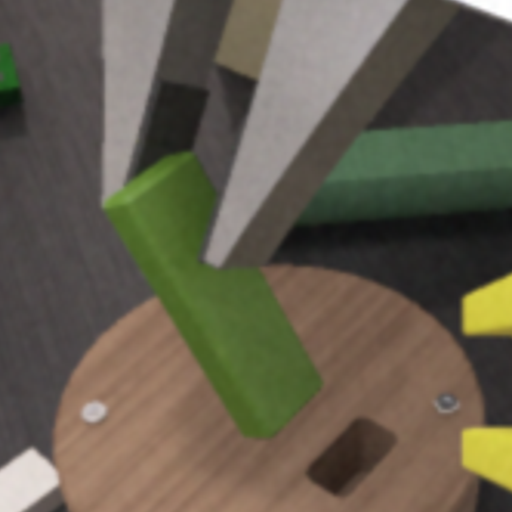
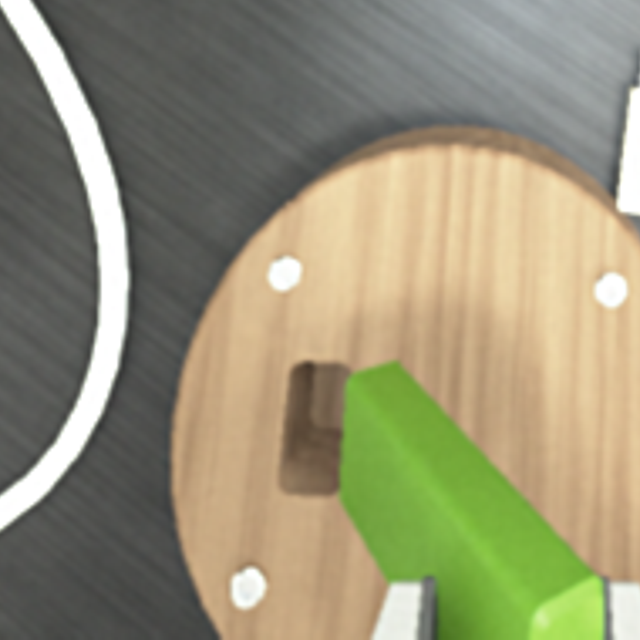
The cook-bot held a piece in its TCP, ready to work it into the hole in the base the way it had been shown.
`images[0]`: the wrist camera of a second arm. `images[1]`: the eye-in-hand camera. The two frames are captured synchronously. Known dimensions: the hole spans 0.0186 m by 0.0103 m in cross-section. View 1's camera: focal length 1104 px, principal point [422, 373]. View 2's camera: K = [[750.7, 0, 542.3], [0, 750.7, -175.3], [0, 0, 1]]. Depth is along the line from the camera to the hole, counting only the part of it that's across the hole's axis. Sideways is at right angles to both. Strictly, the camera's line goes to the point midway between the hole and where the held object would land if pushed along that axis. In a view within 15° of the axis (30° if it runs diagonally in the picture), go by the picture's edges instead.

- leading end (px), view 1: [285, 412]
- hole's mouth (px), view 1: [352, 456]
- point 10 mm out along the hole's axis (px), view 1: [351, 423]
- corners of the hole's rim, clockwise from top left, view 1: [360, 412], [402, 437], [343, 502], [300, 474]
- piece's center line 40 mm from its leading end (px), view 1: [174, 222]
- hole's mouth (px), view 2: [315, 427]
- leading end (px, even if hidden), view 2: [369, 427]
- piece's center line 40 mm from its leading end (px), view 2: [520, 632]
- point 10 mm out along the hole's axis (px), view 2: [297, 467]
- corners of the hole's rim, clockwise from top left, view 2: [290, 360], [354, 363], [341, 498], [275, 494]
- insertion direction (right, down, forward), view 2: [-0.03, 0.21, 0.98]
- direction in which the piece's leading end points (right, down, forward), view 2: [-0.57, 0.13, 0.81]
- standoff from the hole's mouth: 12.1 mm
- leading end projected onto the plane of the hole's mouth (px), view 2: [384, 384]
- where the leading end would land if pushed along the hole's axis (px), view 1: [289, 452]
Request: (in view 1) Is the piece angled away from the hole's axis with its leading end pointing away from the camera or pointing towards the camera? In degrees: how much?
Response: towards, 24°
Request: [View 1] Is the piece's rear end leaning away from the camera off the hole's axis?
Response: yes
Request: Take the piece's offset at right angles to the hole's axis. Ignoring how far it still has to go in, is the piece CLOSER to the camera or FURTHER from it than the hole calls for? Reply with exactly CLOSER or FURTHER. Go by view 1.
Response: FURTHER
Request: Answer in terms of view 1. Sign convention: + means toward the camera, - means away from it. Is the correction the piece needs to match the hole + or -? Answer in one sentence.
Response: The correction is +.
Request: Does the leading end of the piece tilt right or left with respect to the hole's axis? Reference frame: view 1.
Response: right
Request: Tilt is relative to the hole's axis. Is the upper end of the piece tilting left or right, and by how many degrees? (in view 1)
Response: Left, 24 degrees
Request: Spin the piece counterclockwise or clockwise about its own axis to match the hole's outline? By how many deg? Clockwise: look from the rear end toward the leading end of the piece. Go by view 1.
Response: clockwise, 2°
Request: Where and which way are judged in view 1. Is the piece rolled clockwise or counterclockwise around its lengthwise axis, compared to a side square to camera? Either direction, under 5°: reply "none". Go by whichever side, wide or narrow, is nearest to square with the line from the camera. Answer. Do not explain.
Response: counterclockwise
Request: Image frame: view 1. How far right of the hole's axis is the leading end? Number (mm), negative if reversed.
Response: -11.9
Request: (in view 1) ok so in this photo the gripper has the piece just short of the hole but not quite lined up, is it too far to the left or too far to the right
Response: too far to the left
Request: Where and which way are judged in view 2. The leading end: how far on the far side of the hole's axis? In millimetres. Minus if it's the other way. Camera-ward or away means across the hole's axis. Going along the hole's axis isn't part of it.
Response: -9.5
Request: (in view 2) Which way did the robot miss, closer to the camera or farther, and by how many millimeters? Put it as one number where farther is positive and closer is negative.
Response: -9.5 mm
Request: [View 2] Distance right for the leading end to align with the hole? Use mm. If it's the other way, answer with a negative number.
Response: -7.4
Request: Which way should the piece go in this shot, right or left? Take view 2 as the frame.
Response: It should go left.
